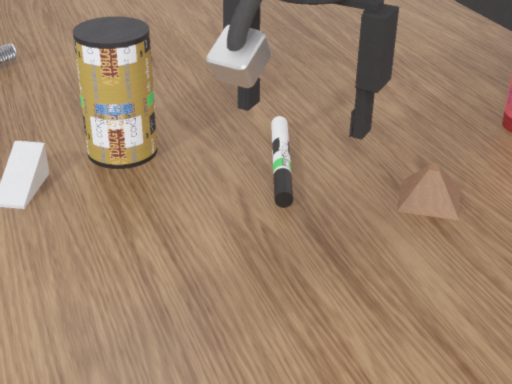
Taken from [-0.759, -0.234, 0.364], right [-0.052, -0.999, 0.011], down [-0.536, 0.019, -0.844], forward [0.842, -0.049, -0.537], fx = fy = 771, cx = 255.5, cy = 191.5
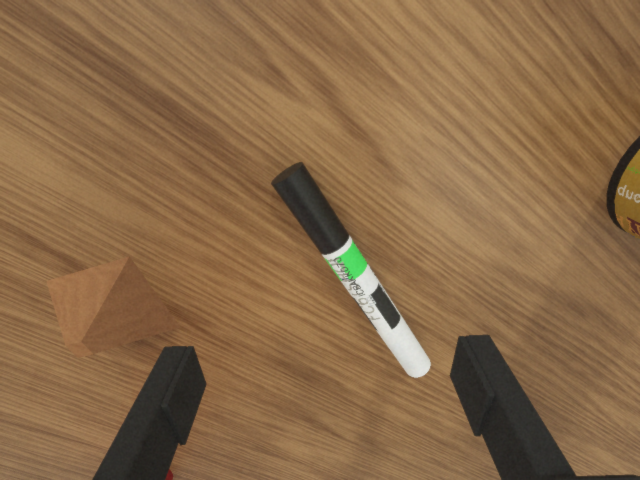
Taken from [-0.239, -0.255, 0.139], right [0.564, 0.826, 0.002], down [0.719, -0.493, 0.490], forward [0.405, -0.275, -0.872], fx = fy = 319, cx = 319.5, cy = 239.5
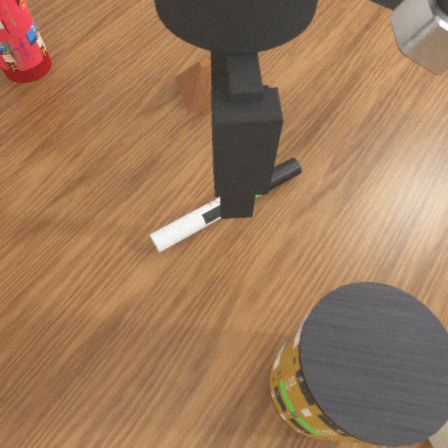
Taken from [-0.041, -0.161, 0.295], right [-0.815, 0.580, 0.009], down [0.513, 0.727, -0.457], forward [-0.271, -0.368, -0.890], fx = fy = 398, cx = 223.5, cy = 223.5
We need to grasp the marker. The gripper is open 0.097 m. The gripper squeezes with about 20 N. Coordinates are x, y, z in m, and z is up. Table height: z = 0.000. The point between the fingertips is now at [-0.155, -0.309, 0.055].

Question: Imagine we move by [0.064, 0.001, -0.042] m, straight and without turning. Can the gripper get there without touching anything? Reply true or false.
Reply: true

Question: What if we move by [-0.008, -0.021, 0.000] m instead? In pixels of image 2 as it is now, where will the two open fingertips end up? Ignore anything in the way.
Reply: [147, 373] and [394, 364]

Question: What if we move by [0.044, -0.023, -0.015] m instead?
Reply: [239, 406] and [433, 399]
